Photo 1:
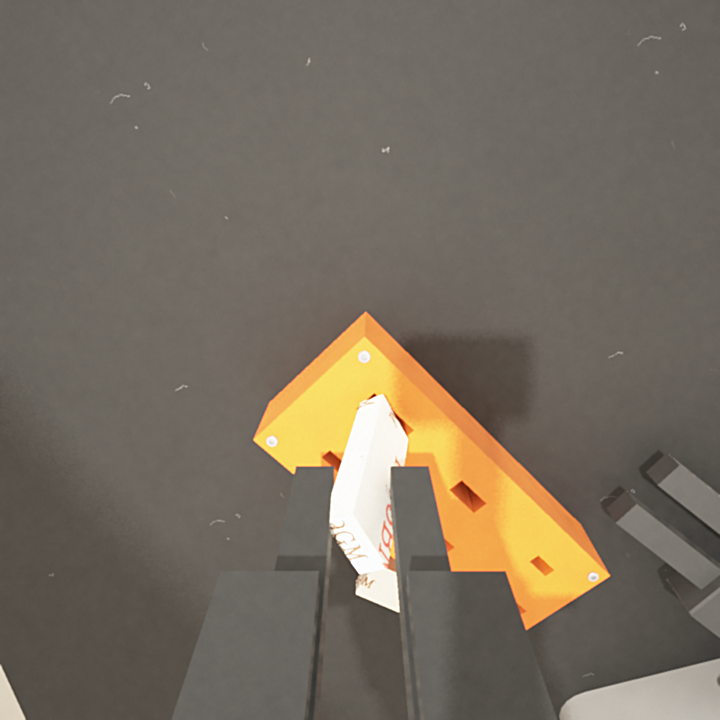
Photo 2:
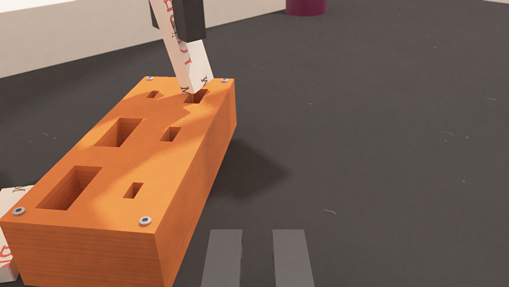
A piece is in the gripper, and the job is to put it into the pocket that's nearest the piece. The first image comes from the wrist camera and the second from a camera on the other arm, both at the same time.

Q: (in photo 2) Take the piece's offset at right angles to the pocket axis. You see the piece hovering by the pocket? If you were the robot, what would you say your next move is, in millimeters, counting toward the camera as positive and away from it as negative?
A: +1.5 mm
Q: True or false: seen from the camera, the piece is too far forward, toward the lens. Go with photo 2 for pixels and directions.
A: False
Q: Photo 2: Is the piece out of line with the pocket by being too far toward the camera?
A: No
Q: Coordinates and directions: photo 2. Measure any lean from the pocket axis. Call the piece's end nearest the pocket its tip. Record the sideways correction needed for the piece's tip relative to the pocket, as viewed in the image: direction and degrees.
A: Left, 12°
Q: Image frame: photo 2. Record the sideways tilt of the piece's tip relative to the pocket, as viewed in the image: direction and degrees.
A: Right, 12°
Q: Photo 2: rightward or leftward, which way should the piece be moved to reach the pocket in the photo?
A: leftward
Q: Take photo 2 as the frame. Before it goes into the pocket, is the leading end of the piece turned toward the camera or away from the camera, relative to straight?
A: toward
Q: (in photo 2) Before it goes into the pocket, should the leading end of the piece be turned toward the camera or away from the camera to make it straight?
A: away
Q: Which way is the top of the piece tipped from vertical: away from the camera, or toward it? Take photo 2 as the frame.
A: away
